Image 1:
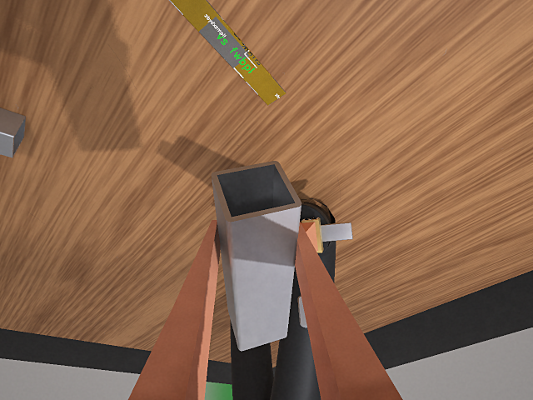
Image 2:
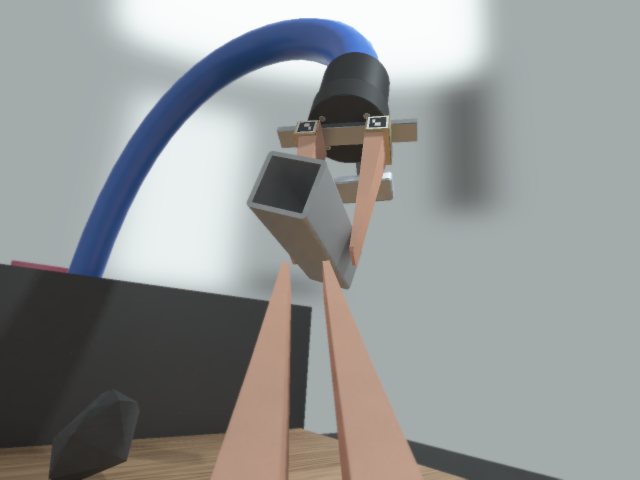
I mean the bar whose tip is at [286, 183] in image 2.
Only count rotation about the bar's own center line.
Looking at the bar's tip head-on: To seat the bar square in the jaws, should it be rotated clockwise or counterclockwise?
counterclockwise
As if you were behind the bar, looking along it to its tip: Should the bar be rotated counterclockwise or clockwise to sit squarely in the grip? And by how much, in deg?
clockwise, 15°
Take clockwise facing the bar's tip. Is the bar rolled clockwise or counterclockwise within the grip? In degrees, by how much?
clockwise, 15°
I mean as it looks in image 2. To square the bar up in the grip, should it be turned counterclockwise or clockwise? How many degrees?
counterclockwise, 15°
